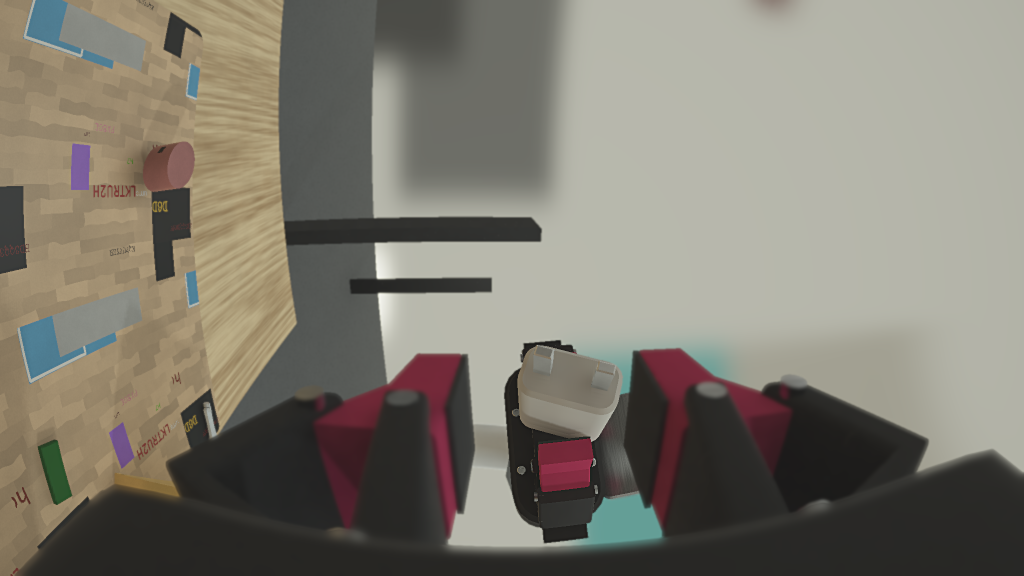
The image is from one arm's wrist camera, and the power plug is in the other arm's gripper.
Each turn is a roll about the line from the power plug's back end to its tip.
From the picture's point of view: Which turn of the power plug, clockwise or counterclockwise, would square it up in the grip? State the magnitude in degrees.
Counterclockwise, 22°
